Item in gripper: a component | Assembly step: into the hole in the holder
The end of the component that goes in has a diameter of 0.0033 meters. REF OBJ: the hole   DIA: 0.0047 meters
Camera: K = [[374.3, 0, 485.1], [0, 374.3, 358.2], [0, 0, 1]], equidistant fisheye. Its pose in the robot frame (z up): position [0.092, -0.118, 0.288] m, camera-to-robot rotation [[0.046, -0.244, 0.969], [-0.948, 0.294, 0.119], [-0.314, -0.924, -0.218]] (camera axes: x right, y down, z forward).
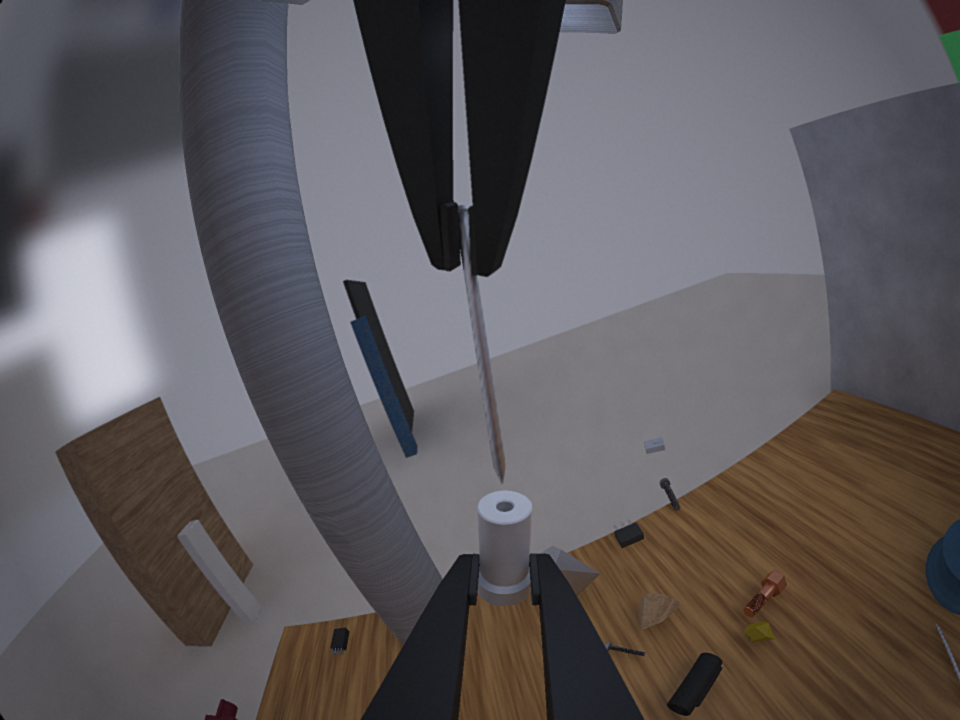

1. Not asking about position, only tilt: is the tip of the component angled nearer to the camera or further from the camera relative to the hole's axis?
Nearer
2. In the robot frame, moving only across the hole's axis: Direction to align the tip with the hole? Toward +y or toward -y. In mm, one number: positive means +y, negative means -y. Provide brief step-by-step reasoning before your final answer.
Move to the right ≈ 0.6 mm, along [0.01, -0.96, -0.29]
Move further from the camera ≈ 0.0 mm, along [1.00, 0.00, 0.03]
y: 0.6 × -0.96 + 0.0 × 0.0 = -0.6 mm
So: -0.6
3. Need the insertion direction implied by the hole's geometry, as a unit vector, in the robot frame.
[0.02, 0.29, -0.96]
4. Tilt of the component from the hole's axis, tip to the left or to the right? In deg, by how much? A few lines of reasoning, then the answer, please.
Tip at [502, 484]
50 mm back along its center line: [472, 289]
If it were straight, that would be at [499, 284]
The difference has a component of 29.1 px to the left
At about 4.31 px/mm, that's 29.1 / 4.31 = 6.8 mm
Its back end leans asin(6.8 / 50) = 8° that way, so its tip points to the right
So: Right, 8°
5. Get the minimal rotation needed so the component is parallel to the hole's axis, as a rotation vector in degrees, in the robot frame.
[8, -14, -4]
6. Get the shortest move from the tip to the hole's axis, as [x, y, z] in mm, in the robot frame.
[0.0, -0.6, -0.2]
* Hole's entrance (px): [504, 505]
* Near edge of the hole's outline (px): [504, 510]
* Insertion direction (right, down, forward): [0.02, 0.96, 0.27]
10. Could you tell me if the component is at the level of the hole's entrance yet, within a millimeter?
No
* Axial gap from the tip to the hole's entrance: 7.2 mm
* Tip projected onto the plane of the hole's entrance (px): [502, 505]
